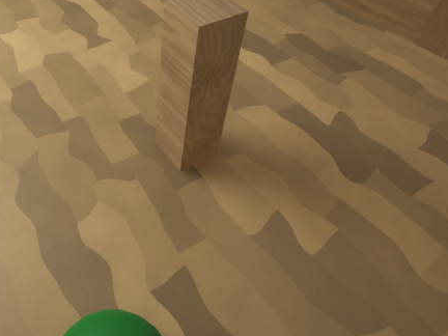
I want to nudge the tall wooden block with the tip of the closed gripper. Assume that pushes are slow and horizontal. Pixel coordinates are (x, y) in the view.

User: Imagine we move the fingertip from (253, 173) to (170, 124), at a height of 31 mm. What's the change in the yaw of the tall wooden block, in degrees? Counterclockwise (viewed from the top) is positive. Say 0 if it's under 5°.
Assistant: -50
